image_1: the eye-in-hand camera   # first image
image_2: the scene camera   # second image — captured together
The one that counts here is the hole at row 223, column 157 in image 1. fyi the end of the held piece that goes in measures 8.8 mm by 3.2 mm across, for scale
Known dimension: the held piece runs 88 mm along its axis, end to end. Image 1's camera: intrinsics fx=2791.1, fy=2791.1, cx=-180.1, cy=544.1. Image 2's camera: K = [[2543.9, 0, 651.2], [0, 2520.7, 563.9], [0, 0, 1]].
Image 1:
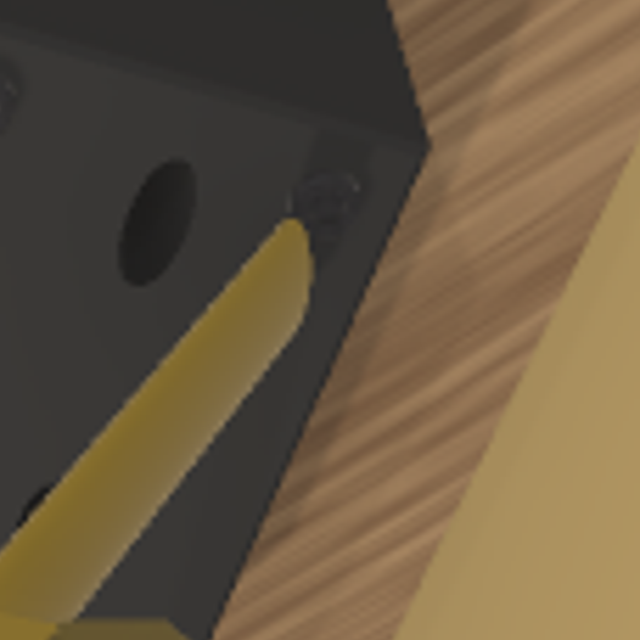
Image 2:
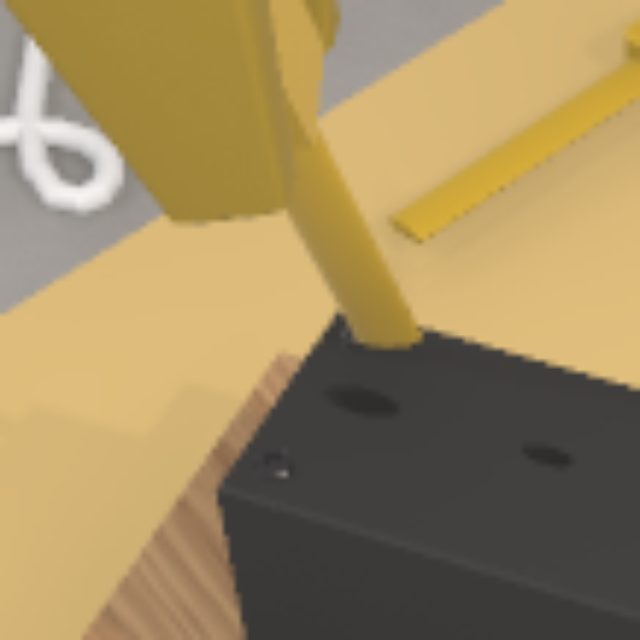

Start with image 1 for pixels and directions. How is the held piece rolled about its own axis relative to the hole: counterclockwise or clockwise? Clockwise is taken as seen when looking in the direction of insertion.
Counterclockwise

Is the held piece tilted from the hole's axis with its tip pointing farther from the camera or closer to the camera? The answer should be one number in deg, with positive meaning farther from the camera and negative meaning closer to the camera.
9

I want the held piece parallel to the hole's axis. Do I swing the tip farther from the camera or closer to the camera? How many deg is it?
9° closer

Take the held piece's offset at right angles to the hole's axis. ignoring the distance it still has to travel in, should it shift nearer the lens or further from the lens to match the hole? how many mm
nearer the lens, 4 mm

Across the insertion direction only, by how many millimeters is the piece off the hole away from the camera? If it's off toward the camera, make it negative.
+4 mm

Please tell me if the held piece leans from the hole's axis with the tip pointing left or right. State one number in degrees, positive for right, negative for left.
20

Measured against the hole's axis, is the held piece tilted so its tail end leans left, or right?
Left
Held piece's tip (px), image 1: (288, 277)
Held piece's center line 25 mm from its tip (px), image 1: (172, 420)
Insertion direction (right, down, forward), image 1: [0.06, -0.54, 0.84]
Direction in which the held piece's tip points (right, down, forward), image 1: [0.42, -0.42, 0.80]
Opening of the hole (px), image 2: (362, 401)
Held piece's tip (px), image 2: (389, 337)
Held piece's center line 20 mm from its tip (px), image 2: (354, 270)
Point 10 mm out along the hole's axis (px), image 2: (355, 346)
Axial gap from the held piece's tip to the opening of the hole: 3 mm
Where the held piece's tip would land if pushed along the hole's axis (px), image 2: (391, 353)
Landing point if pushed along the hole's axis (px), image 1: (284, 256)

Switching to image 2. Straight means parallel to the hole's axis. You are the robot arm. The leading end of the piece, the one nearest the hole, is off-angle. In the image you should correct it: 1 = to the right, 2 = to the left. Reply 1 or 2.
2

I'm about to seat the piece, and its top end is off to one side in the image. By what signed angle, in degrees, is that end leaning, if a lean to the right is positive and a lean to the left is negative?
-10°

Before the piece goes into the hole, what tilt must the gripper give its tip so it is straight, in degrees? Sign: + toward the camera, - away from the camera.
+20°

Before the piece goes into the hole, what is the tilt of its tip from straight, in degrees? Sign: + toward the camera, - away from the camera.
-20°
